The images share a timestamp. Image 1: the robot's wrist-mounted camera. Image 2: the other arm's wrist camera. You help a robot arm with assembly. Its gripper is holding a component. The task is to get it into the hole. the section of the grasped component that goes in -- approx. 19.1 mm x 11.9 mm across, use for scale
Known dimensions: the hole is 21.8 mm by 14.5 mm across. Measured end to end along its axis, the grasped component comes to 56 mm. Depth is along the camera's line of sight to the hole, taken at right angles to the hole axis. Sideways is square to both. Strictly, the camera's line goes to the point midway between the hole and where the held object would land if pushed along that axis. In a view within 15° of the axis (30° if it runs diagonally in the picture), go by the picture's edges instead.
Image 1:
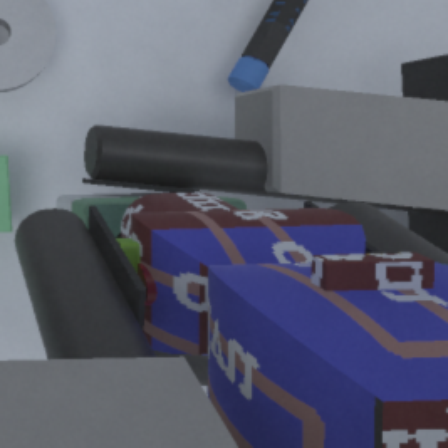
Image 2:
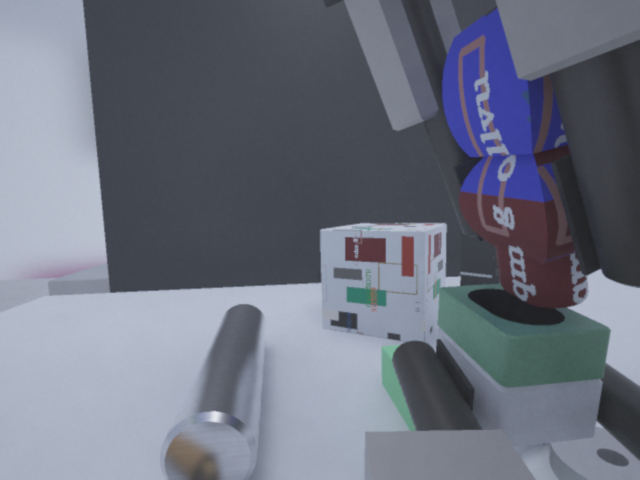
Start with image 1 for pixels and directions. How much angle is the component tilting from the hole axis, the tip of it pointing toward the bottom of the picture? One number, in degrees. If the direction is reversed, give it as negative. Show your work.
Tip at (174, 225)
30 mm back along its center line: (288, 311)
If it were straight, that would be at (280, 252)
The difference has a component of 54.2 px toward the bottom of the picture
At about 8.57 px/mm, that's 54.2 / 8.57 = 6.3 mm
Its rear end leans asin(6.3 / 30) = 12° that way, so its tip points toward the top of the picture
Answer: -12
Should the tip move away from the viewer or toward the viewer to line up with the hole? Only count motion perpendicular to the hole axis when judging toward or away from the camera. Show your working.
Image 1: tip at (174, 225), hole at (171, 263)
Image 2: tip at (540, 290), hole at (511, 304)
Let g be the gap along the axis, d the offset away from image 1's camera, and s the offset downward in image 1
s ≈ -6.2 mm
In image 1 it looks -1.3 mm out along the axis: 0.4 g + 0.91 d + 0.06 s = -1.3
In image 2 it looks 4.0 mm out along the axis: 0.94 g - 0.31 d - 0.1 s = 4.0
Solving: g = 2.8 mm, d = -2.3 mm
Answer: away
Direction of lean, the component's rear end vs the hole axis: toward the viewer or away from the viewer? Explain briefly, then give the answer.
Tip at (174, 225)
30 mm back along its center line: (288, 311)
If it were straight, that would be at (280, 252)
The difference has a component of 23.4 px away from the viewer
At about 8.73 px/mm, that's 23.4 / 8.73 = 2.7 mm
Its rear end leans asin(2.7 / 30) = 5° that way, so its tip points toward the viewer
Answer: away
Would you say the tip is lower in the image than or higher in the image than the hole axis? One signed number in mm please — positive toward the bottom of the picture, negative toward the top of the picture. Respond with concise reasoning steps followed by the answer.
Tip at (174, 225), hole at (171, 263)
Gap along the axis ≈ 2.9 mm
Pushed straight in, it lands at (167, 224)
Its miss has a component of 36.4 px toward the top of the picture
Scale that way ≈ 5.87 px/mm
Offset = 36.4 / 5.87 = 6.2 mm
Answer: -6.2
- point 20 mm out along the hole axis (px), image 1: (232, 287)
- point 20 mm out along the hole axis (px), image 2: (520, 213)
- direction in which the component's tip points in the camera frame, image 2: [0.24, 0.94, 0.24]
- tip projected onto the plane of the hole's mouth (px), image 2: (539, 302)
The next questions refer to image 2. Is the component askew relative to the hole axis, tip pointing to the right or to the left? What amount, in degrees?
10° right
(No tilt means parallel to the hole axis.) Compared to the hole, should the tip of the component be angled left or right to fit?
Left.
